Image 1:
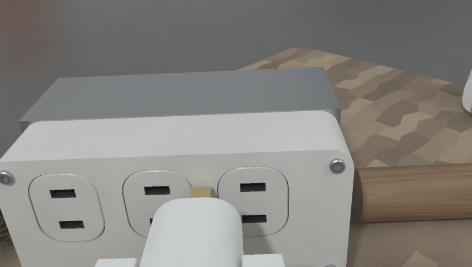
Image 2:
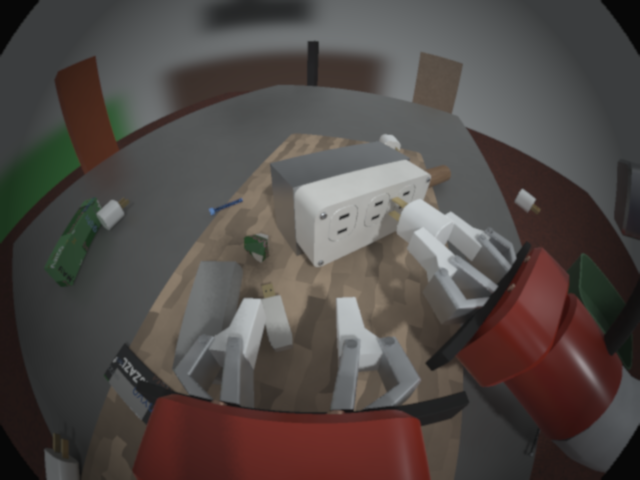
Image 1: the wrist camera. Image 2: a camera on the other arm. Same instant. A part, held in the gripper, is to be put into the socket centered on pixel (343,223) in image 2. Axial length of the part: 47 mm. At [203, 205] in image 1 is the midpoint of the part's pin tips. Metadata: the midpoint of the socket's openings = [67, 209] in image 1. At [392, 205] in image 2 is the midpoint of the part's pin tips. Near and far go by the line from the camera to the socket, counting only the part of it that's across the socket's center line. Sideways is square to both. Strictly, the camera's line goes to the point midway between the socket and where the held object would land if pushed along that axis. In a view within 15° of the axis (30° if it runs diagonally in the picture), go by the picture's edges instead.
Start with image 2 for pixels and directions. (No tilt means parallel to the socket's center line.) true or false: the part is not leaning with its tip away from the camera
false
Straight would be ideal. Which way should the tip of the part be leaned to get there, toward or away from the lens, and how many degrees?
Toward the lens, 3°
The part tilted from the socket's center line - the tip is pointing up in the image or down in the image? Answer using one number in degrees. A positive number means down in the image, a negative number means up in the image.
3
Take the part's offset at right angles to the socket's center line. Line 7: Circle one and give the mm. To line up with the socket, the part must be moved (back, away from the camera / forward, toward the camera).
Forward, toward the camera, 31 mm
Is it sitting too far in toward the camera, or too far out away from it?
Too far out away from it
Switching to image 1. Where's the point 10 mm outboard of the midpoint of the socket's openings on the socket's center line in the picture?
[56, 229]
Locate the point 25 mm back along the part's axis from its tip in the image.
[196, 256]
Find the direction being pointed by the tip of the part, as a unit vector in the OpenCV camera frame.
[0.01, -0.42, 0.91]
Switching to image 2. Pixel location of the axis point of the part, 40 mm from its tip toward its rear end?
[433, 235]
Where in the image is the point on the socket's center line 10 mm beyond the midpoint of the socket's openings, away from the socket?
[352, 233]
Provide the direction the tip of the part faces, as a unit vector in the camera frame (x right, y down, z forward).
[-0.53, -0.57, 0.63]
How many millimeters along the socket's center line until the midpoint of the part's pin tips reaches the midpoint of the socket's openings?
2 mm
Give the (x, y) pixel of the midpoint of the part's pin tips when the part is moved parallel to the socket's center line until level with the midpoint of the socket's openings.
[391, 204]
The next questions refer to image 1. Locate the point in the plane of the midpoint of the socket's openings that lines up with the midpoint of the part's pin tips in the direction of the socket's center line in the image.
[203, 202]
